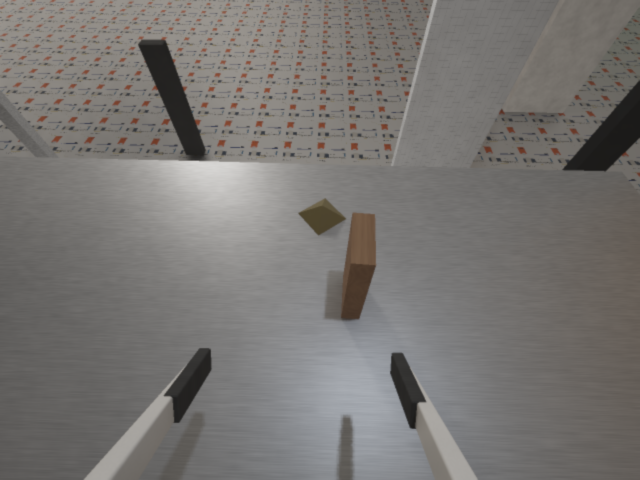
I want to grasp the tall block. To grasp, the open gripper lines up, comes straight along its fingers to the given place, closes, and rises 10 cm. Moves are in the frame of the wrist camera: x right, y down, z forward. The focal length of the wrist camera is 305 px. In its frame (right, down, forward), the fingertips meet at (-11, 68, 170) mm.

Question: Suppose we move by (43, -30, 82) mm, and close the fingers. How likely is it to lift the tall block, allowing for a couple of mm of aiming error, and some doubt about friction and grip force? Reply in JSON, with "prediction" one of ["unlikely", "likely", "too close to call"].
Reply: {"prediction": "too close to call"}

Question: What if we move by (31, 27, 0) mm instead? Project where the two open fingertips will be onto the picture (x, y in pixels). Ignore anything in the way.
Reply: (266, 407) and (446, 411)

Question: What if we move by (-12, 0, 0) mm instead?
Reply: (190, 359) and (369, 363)

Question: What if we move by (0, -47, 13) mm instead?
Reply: (219, 272) and (385, 276)

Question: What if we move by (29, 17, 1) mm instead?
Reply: (263, 389) and (441, 393)

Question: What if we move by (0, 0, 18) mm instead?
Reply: (222, 347) and (383, 351)

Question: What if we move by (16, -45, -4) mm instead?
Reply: (238, 278) and (421, 282)

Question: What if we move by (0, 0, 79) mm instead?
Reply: (246, 321) and (368, 324)

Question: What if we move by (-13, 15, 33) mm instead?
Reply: (209, 362) and (359, 366)
